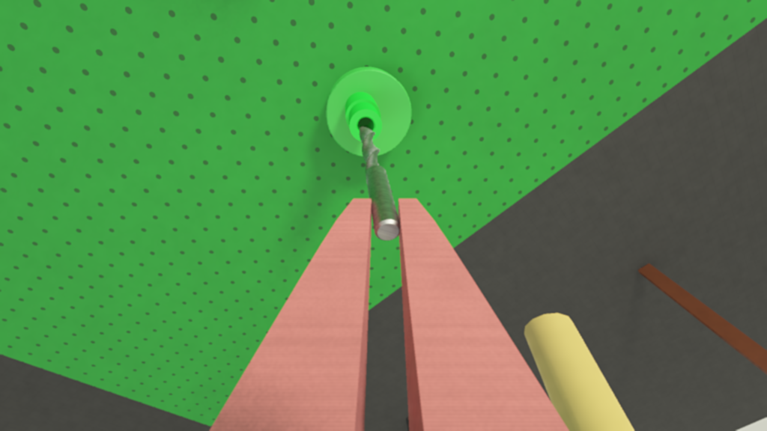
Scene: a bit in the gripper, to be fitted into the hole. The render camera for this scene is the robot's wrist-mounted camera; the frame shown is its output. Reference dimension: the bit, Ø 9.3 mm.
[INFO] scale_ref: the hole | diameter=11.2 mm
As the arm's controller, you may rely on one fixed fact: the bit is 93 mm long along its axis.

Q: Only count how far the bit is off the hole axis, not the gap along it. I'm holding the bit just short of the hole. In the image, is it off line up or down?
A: up
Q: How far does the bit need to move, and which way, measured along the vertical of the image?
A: 3.6 mm toward the bottom
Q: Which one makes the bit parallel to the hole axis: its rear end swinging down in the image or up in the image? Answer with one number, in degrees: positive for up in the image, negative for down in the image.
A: 6
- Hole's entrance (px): (365, 126)
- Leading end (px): (366, 131)
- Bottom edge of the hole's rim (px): (366, 134)
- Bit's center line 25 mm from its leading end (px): (370, 149)
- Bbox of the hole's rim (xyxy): [357, 117, 374, 134]
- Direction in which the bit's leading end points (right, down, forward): [-0.12, -0.58, 0.81]
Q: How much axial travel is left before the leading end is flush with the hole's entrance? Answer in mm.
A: Hard to tell from nearly end-on: probably 11 to 34 mm. A look from the side would help.
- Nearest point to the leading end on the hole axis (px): (369, 137)
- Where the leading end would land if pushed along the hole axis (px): (363, 120)
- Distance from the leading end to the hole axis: 3.8 mm
